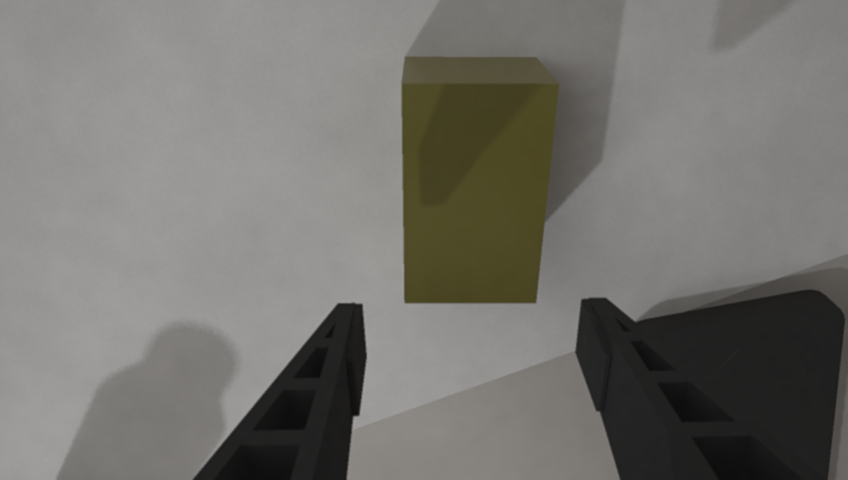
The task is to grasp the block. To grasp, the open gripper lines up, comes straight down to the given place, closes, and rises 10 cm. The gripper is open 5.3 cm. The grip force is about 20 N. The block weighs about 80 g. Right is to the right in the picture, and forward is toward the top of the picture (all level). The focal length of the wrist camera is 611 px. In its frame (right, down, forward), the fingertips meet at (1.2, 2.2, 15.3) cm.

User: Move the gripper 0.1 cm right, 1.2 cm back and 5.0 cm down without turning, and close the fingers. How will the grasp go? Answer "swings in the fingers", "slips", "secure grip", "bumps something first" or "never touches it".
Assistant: secure grip
